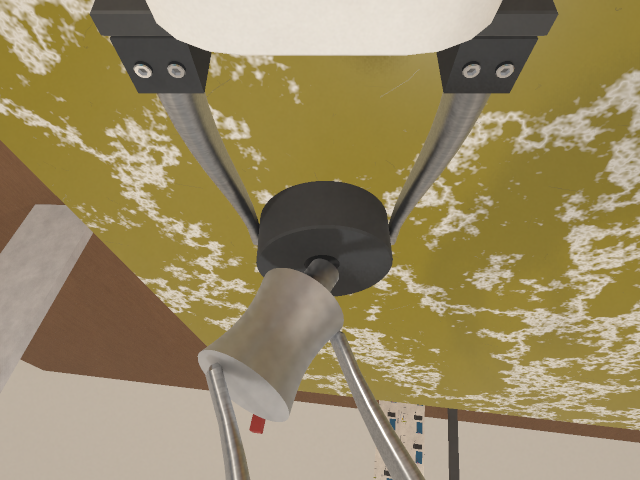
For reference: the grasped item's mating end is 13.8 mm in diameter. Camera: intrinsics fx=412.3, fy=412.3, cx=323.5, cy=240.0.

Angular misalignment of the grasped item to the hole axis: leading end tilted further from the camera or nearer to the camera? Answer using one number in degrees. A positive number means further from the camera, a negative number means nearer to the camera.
12

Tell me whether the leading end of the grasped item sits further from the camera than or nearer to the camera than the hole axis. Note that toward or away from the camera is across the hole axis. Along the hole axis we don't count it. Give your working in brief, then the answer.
Leading end at [325, 270], hole at [321, 264]
Gap along the axis ≈ 4.5 mm
Pushed straight in, it lands at [325, 261]
Its miss has a component of 3.1 px nearer to the camera
Scale that way ≈ 1.19 px/mm
Offset = 3.1 / 1.19 = 2.6 mm
Final answer: nearer

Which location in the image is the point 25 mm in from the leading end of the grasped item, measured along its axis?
[295, 311]

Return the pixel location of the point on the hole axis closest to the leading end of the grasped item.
[322, 273]
